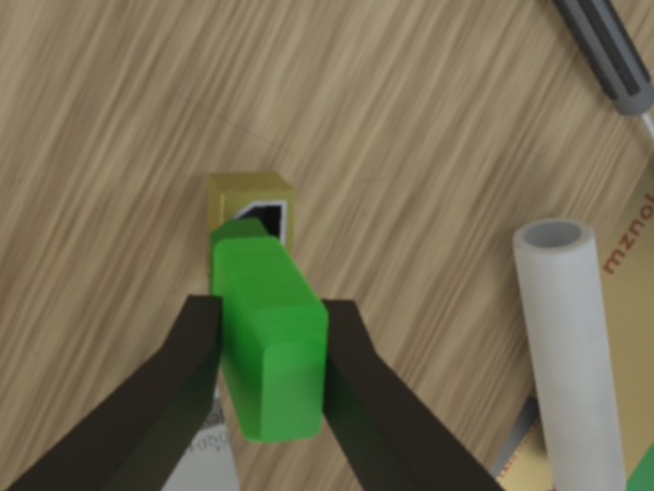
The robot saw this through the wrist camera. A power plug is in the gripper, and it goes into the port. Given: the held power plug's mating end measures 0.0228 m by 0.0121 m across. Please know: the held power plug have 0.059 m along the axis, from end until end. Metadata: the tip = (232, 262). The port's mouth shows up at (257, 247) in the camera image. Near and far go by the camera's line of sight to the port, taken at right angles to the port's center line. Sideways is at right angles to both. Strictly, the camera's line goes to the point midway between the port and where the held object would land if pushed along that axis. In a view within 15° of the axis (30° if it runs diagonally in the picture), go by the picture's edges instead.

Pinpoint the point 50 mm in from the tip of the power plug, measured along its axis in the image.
(280, 365)
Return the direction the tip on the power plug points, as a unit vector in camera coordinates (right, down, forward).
[-0.27, -0.23, 0.94]
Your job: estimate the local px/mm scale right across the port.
3.8
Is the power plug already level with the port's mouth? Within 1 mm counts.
No
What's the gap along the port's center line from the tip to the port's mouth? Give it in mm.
10 mm
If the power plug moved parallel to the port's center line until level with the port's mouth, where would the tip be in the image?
(224, 247)
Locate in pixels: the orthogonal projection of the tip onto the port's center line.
(266, 261)
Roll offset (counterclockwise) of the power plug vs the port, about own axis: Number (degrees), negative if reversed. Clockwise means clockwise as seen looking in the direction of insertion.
1
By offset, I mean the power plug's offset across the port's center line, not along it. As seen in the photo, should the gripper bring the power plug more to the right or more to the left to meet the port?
It should bring it more to the right.
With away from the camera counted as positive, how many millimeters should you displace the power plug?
5 mm
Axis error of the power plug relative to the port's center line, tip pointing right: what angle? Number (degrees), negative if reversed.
1
